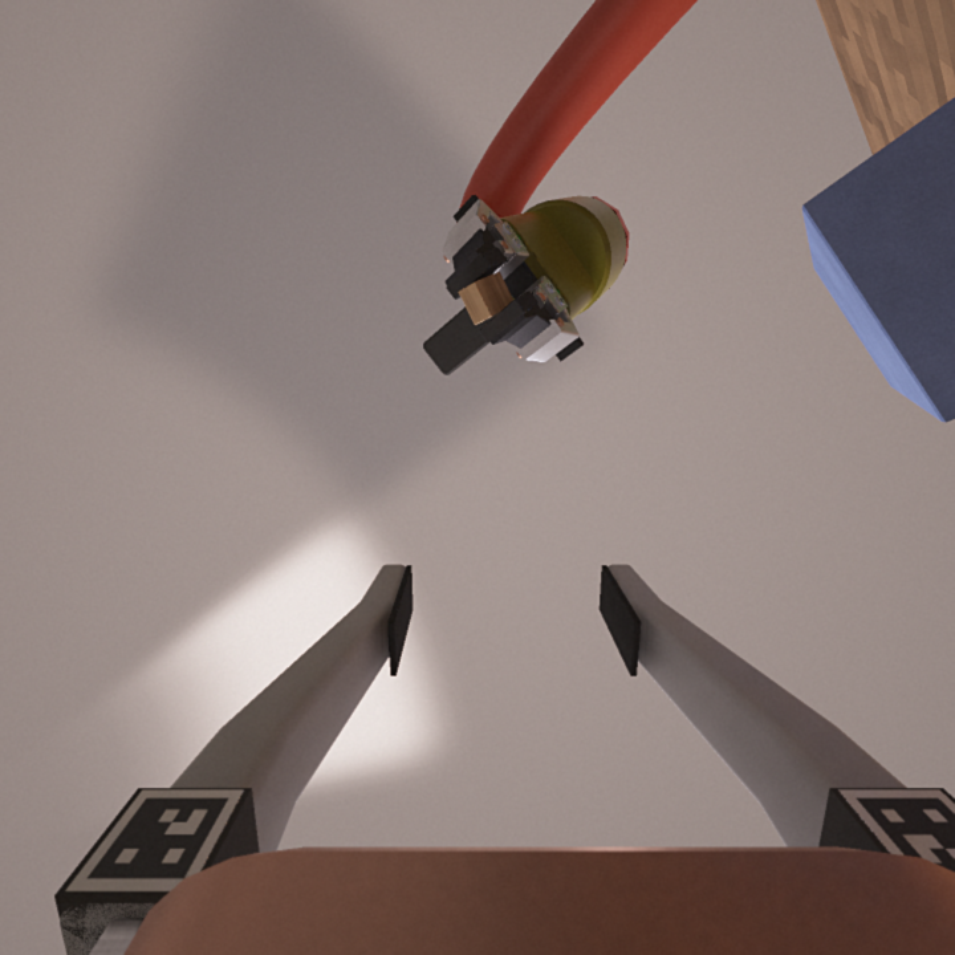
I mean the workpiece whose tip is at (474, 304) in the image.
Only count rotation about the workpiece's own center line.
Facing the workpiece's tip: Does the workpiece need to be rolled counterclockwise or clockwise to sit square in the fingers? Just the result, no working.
Counterclockwise
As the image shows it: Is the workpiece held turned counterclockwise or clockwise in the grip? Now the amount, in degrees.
12° clockwise
